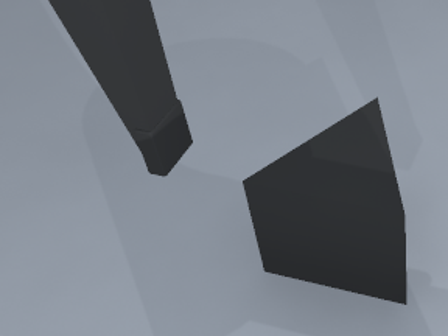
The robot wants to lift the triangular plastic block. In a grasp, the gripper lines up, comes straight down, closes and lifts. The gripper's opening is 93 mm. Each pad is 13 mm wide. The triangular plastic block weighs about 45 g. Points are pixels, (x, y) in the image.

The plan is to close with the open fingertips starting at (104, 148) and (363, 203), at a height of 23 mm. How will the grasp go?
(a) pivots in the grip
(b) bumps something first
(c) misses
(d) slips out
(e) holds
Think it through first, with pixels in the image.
Way in: a finger hits the triangular plastic block at (368, 181).
Answer: b
